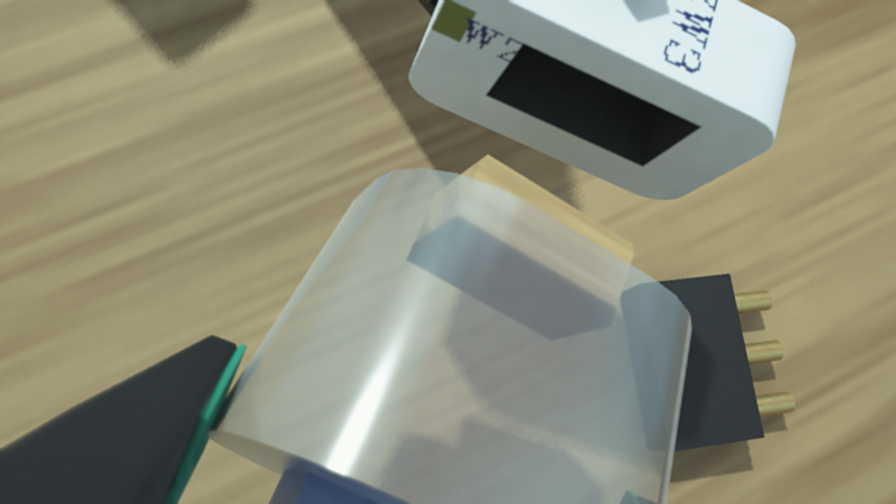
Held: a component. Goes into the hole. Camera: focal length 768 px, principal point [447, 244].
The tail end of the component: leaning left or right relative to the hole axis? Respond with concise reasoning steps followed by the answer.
Tip at [535, 214]
30 mm back along its center line: [465, 394]
If it were straight, that would be at [474, 401]
The difference has a component of 10.0 px left
At about 7.16 px/mm, that's 10.0 / 7.16 = 1.4 mm
Its tail end leans asin(1.4 / 30) = 3° that way, so its tip points right
Final answer: left
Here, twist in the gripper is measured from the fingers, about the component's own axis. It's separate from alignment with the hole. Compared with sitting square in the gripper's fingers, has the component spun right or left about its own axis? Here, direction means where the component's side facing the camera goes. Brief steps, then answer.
Across its tip, its midline runs from [464, 171] to [601, 254]
Square in the fingers, that would run from [460, 176] to [607, 251]
So it's rolled about 8° right
Final answer: right
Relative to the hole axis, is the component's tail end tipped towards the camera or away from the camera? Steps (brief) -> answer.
Tip at [535, 214]
30 mm back along its center line: [465, 394]
If it were straight, that would be at [474, 401]
The difference has a component of 2.7 px towards the camera
At about 1.03 px/mm, that's 2.7 / 1.03 = 2.6 mm
Its tail end leans asin(2.6 / 30) = 5° that way, so its tip points away from the camera
Final answer: towards
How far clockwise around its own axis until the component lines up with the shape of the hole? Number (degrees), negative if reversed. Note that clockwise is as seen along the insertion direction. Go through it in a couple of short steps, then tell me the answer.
Across its tip, its midline runs from [464, 171] to [601, 254]
Matched to the hole, that would run from [460, 176] to [607, 251]
So it's rolled about 8° clockwise
Final answer: -8
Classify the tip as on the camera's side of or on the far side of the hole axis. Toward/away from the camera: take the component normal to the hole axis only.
far side
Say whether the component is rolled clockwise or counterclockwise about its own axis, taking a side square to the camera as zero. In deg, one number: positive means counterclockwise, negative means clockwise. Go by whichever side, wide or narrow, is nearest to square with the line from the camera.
-22
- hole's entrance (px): [588, 110]
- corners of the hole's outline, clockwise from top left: [523, 42], [702, 126], [642, 166], [485, 95]
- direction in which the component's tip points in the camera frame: [0.36, -0.85, 0.39]
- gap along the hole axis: 14.5 mm
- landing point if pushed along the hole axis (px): [561, 134]
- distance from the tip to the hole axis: 9.7 mm
